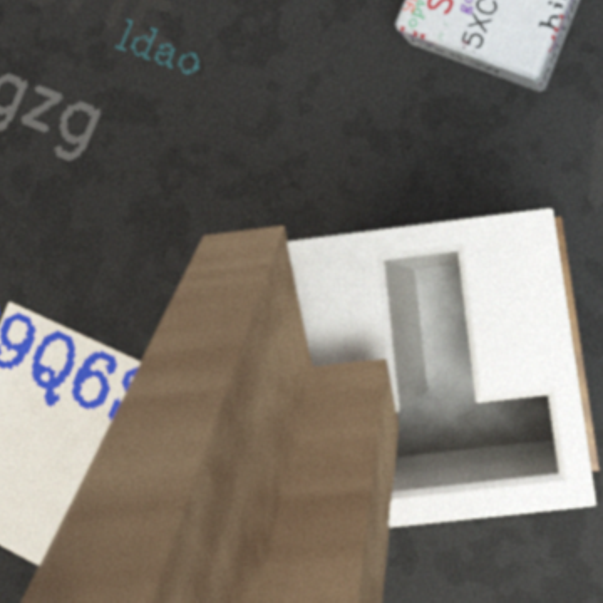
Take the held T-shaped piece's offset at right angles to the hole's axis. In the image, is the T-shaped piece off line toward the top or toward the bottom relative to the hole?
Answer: Toward the top
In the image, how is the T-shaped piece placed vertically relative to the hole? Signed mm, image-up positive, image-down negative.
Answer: +5 mm
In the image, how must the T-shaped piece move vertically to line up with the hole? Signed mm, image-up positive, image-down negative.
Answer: -5 mm
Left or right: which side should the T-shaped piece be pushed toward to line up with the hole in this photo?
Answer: right
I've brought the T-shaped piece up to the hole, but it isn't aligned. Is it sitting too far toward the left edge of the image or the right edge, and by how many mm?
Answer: The left edge, 22 mm
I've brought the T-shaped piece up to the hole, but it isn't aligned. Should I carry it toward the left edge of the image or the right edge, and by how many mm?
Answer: The right edge, 22 mm
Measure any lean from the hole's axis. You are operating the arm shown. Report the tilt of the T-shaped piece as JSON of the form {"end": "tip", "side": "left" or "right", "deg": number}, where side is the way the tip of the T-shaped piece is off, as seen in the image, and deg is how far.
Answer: {"end": "tip", "side": "left", "deg": 2.9}
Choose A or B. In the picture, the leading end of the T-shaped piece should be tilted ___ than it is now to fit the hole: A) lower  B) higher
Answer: A
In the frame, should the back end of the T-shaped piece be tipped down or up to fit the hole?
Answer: up
